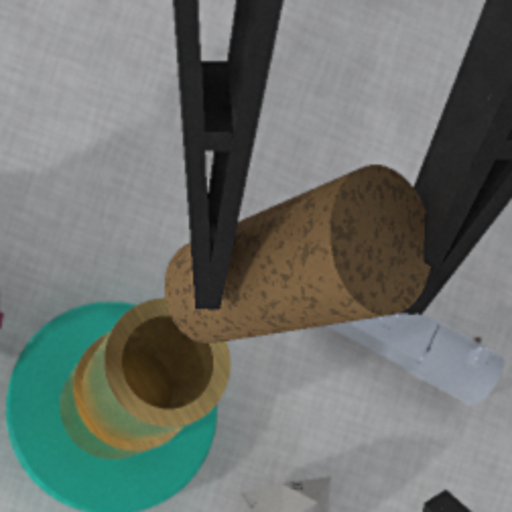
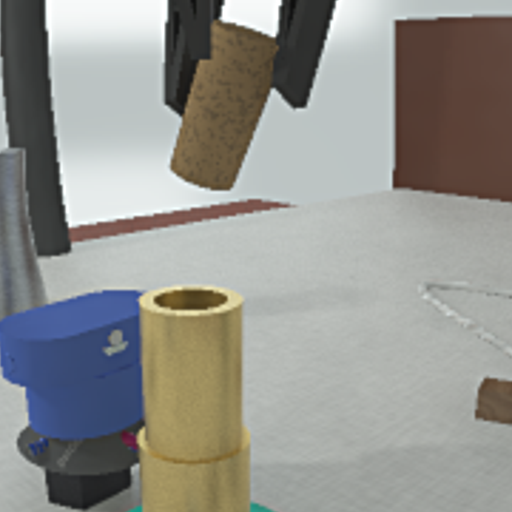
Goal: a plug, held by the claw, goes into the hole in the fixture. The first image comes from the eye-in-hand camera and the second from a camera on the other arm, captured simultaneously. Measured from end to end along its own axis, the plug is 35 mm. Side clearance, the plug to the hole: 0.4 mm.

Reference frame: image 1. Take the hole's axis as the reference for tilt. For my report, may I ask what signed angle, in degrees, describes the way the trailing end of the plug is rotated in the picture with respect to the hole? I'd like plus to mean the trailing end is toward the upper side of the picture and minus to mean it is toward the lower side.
-2.2°
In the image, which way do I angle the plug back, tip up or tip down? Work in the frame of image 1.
Tip down
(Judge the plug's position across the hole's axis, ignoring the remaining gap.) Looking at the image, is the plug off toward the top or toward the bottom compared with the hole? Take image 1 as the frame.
It's off toward the top of the image.
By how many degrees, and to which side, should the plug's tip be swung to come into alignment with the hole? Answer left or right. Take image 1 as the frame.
22.6 degrees, right
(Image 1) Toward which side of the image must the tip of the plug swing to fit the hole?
Right
